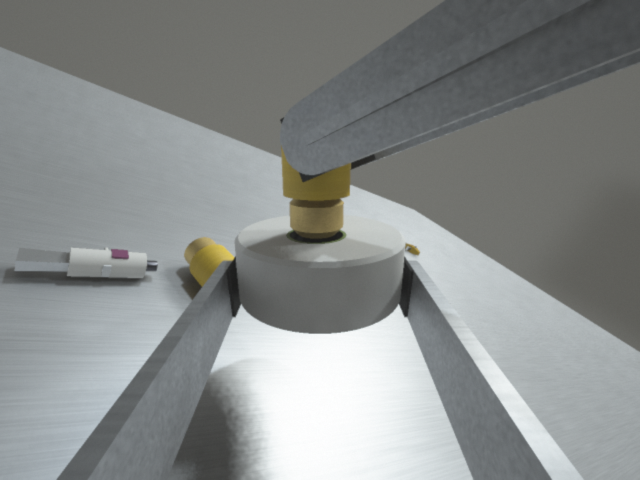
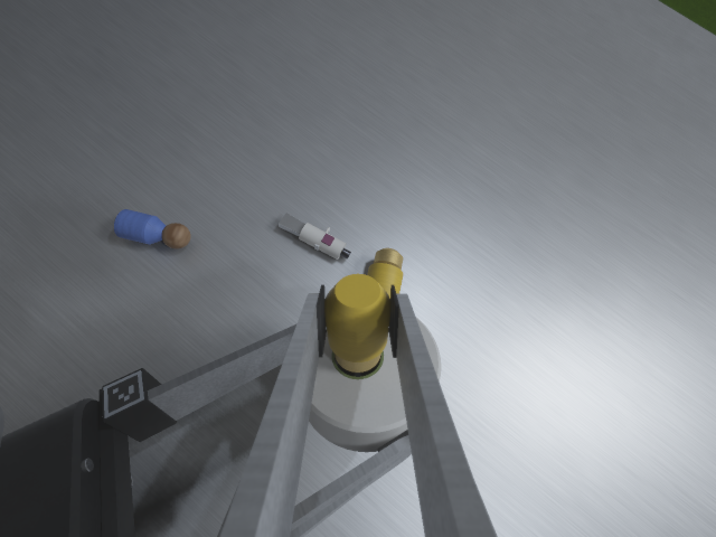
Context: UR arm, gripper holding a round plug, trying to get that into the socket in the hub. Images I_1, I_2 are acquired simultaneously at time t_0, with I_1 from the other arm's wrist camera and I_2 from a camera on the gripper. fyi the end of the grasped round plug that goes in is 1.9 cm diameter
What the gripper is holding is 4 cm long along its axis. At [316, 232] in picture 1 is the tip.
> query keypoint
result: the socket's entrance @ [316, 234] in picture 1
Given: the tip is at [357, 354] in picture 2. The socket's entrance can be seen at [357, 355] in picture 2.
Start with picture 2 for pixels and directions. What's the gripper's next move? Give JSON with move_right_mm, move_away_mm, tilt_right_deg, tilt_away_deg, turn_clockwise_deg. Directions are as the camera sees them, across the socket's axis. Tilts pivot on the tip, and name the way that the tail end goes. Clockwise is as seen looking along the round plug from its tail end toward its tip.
{"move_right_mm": 0.0, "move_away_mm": 0.2, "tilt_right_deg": 0, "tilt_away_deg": 0, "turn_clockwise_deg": 0}
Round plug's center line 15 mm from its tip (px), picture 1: [316, 191]
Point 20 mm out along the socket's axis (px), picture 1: [316, 178]
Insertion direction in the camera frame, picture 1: [0.00, 0.95, 0.31]
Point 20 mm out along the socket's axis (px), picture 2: [357, 326]
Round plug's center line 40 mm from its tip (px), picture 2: [357, 290]
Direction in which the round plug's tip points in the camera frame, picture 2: [0.00, 0.71, 0.71]
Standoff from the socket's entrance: 0.6 mm
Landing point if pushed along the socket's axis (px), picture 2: [357, 355]
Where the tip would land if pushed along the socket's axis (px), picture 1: [316, 234]
